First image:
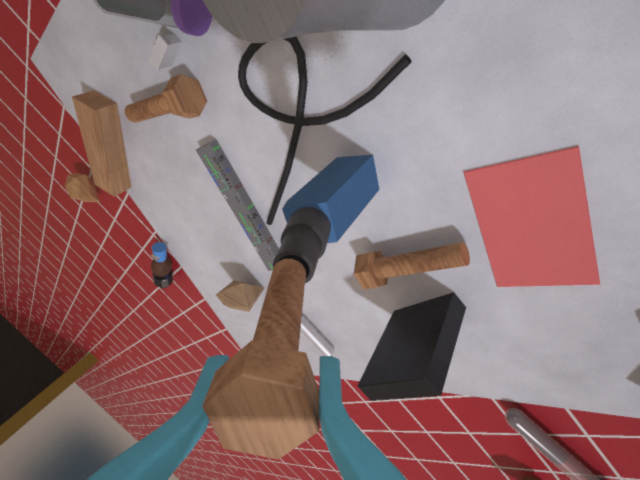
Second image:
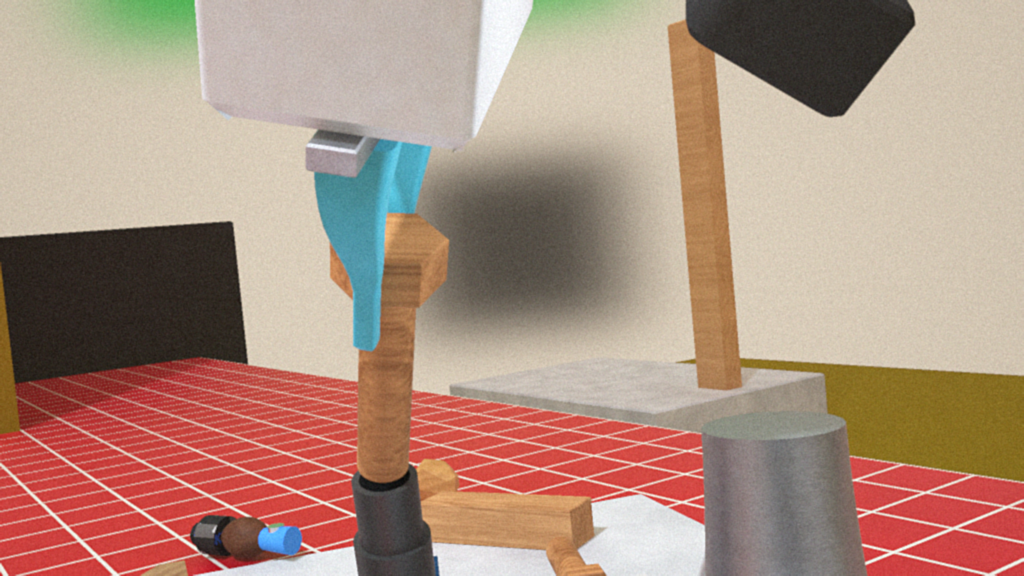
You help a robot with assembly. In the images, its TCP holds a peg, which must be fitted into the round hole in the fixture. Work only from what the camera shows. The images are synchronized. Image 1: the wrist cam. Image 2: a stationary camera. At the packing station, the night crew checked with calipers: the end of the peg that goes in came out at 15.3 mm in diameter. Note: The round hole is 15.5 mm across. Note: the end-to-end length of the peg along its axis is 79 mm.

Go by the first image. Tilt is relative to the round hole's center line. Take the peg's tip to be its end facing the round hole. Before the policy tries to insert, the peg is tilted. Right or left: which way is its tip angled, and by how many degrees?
Left, 5.3 degrees
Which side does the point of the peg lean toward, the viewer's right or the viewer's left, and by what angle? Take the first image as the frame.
The viewer's left, 5.3°
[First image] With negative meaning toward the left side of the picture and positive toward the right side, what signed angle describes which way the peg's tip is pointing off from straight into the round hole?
-5.3°
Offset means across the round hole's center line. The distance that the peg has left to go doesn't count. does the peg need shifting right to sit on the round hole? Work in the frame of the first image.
yes
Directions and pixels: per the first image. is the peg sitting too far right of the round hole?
no
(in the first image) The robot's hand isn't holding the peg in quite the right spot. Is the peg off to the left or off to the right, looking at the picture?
It's off to the left.
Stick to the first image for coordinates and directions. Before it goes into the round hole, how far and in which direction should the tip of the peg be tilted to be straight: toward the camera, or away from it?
13.0° toward the camera
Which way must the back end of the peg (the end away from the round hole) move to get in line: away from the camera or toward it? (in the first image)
Away from the camera
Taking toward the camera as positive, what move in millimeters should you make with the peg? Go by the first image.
1 mm
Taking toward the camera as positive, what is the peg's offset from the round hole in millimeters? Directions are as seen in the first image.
-1 mm
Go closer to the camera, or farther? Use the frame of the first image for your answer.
Closer.
